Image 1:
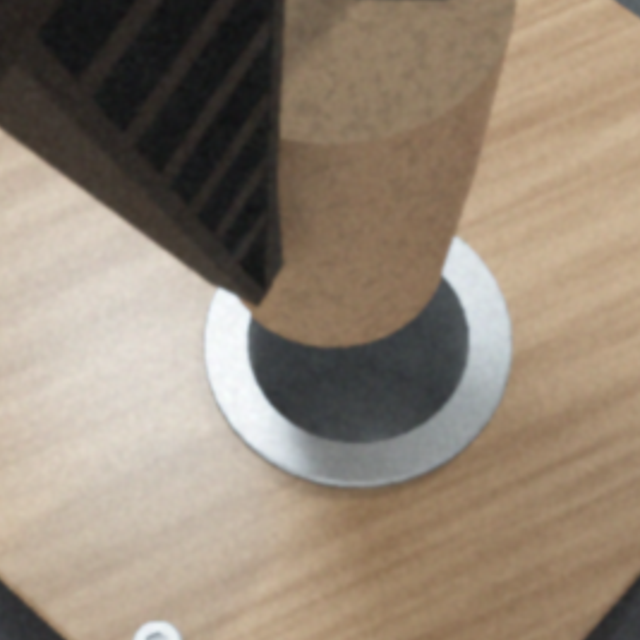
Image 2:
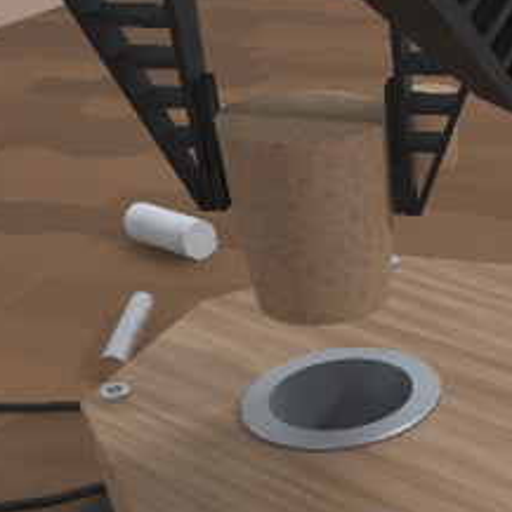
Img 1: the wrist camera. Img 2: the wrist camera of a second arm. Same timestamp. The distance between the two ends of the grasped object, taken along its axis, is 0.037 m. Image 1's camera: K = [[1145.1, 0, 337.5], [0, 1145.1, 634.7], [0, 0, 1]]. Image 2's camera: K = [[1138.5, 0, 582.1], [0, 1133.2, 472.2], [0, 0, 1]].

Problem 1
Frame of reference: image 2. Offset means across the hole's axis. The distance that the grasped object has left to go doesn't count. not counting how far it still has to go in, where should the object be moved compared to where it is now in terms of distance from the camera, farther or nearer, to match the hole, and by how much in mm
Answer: nearer, 3 mm
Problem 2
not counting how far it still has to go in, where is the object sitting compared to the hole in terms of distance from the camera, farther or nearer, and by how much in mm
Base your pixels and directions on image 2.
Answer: farther, 3 mm
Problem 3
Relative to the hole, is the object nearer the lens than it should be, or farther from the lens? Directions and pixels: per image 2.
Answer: Farther
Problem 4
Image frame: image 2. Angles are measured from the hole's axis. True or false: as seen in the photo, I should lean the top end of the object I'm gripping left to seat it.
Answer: True
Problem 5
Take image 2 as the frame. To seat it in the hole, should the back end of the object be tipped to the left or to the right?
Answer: left
